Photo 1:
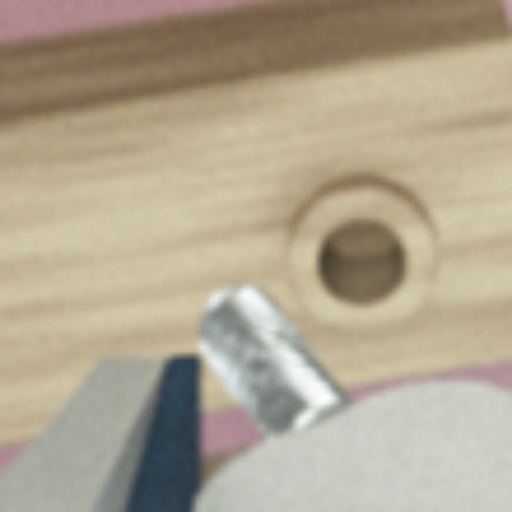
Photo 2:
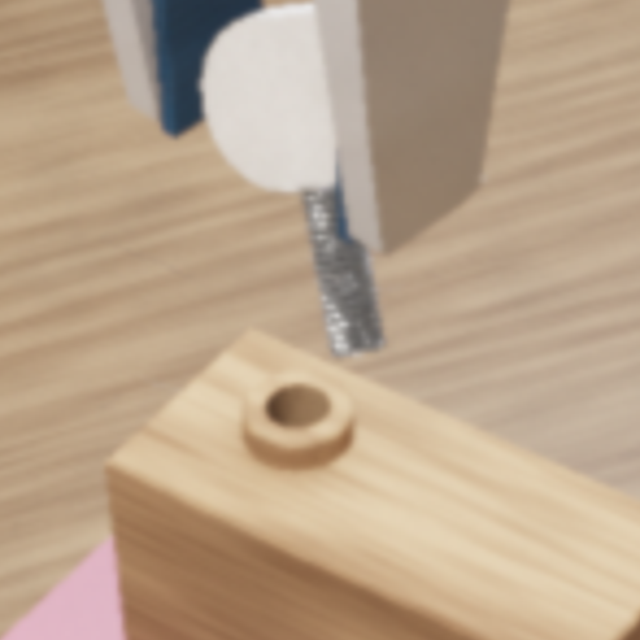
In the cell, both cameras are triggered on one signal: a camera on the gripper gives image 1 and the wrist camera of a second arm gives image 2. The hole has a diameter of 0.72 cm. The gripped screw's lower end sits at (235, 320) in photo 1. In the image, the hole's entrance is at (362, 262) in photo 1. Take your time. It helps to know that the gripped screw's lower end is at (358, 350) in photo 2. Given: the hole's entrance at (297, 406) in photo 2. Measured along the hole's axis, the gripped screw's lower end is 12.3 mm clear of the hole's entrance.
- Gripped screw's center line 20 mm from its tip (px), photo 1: (345, 471)
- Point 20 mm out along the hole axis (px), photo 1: (359, 356)
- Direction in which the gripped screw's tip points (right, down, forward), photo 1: [-0.46, -0.25, 0.85]
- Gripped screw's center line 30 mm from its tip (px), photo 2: (301, 40)
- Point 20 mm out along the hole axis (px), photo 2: (292, 249)
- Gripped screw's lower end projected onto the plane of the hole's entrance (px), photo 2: (359, 445)
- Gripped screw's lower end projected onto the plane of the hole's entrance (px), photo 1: (246, 264)
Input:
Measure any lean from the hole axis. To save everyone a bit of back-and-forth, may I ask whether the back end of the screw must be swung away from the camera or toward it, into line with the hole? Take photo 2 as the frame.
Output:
Toward
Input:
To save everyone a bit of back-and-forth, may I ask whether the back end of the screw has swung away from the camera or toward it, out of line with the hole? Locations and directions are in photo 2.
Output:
Away
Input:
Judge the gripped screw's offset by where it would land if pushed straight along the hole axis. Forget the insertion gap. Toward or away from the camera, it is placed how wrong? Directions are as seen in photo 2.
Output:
Too much toward the camera
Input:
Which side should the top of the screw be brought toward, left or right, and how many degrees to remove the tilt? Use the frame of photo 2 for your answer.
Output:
Right, 9°
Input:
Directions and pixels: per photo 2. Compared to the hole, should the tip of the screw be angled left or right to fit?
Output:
Left.
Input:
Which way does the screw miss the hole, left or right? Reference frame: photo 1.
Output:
left
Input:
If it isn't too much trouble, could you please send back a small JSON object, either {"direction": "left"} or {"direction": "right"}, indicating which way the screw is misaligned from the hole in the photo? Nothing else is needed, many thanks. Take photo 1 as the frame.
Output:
{"direction": "left"}
